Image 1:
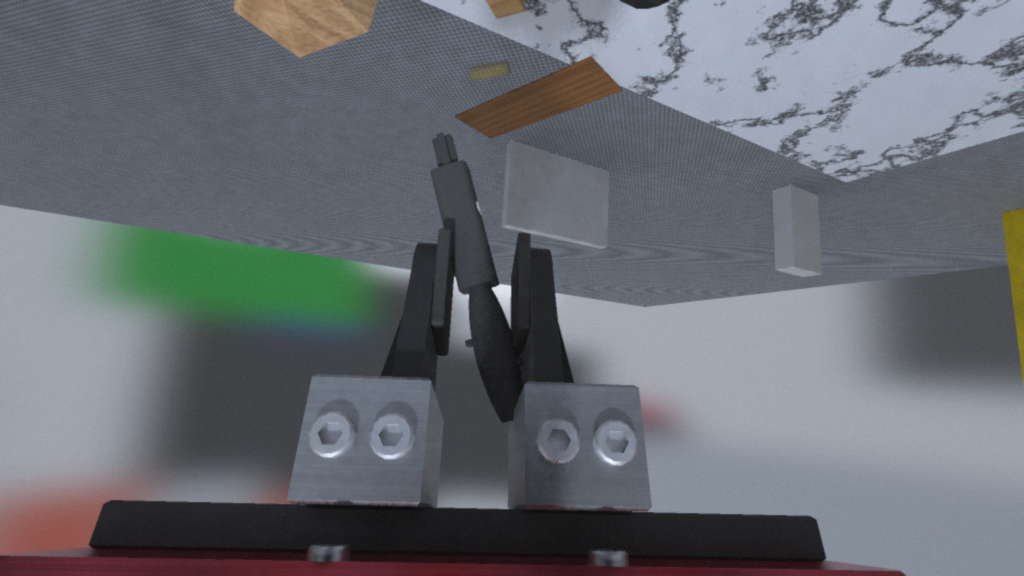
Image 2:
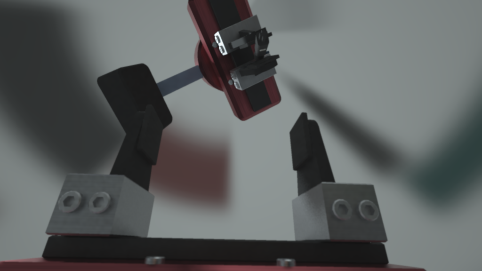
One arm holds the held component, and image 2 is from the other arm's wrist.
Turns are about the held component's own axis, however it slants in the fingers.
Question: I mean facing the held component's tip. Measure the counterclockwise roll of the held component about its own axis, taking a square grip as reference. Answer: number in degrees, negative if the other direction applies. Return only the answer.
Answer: -11
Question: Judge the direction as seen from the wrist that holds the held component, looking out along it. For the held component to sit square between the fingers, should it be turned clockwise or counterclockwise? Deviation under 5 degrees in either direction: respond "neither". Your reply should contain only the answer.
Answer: Clockwise
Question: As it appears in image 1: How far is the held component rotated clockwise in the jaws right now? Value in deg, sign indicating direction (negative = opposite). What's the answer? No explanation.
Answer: -11
